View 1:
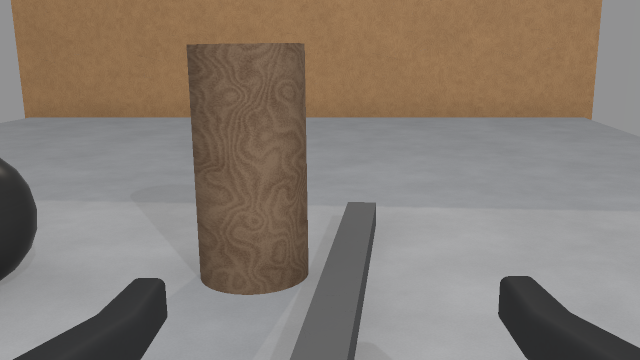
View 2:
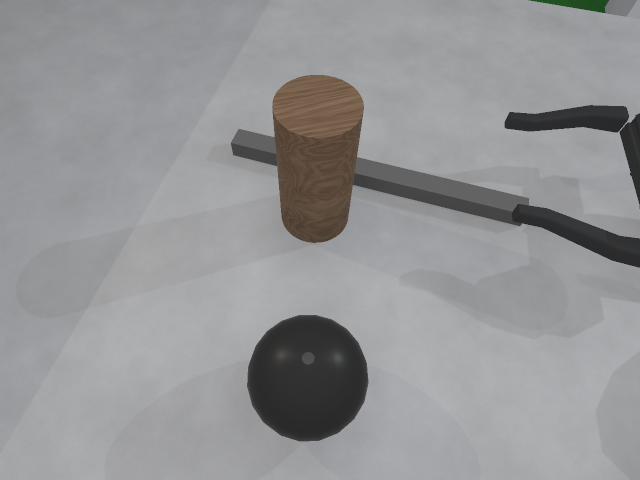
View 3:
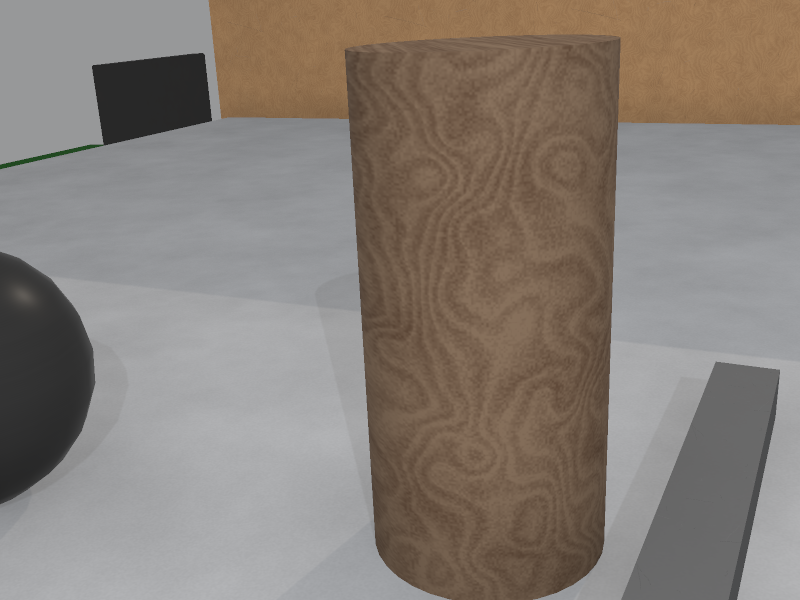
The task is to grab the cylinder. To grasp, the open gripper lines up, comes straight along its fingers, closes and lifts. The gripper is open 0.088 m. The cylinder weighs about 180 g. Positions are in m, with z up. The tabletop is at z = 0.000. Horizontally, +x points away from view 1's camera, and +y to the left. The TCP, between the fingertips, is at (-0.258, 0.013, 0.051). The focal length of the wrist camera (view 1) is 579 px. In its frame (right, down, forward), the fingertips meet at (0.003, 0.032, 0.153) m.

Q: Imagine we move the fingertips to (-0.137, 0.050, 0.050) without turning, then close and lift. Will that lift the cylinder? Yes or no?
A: No

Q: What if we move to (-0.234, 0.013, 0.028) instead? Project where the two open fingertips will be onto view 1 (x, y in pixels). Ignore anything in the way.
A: (190, 336) and (472, 335)

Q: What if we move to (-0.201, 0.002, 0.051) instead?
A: (237, 233) and (482, 232)
